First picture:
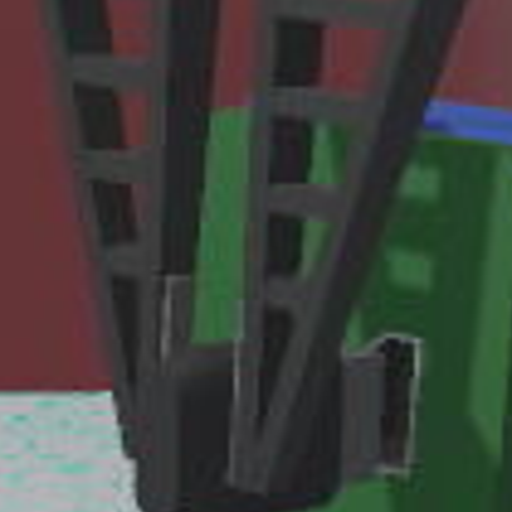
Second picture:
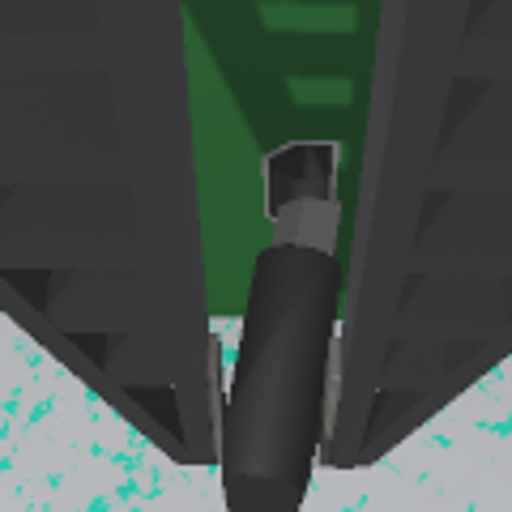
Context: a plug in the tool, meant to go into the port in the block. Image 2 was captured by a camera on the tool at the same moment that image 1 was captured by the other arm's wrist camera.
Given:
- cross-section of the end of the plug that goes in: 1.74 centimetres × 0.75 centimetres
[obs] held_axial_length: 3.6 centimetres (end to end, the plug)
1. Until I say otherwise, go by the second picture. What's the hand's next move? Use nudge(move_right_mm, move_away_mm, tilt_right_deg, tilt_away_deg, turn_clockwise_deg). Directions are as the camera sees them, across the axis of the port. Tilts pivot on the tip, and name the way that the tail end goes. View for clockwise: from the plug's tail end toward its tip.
nudge(-1.1, -0.5, 9, -3, -1)
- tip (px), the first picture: (363, 411)
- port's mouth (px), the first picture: (387, 402)
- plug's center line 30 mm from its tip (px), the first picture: (190, 440)
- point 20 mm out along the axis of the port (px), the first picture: (295, 415)
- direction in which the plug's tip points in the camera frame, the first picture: [0.63, -0.18, 0.75]
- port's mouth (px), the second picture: (299, 188)
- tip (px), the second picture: (308, 233)
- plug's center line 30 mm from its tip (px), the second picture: (268, 456)
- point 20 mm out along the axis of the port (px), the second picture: (299, 321)
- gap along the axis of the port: 6.9 mm
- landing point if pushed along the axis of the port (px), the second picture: (308, 190)
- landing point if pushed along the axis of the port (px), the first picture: (393, 407)
